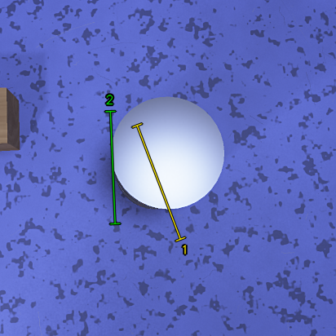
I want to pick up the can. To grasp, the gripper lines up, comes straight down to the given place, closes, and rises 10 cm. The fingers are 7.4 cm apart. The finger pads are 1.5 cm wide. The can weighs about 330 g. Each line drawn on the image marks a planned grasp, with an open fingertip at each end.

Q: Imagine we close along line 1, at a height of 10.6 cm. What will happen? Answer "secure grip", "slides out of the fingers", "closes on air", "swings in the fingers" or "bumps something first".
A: bumps something first
